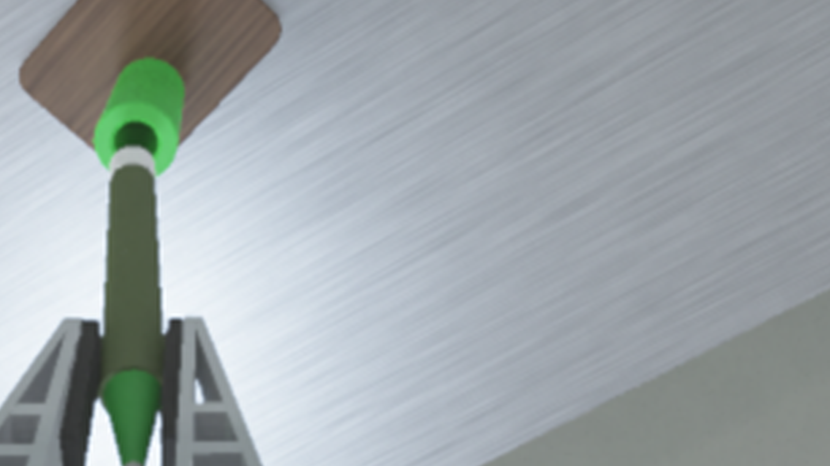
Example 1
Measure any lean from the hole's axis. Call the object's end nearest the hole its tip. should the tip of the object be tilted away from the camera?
yes

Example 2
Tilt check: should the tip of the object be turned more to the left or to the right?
right

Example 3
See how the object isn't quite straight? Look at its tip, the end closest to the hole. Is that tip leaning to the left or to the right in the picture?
Left

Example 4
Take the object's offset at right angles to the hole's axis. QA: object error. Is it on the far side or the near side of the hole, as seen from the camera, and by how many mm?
Far side, 1.7 mm
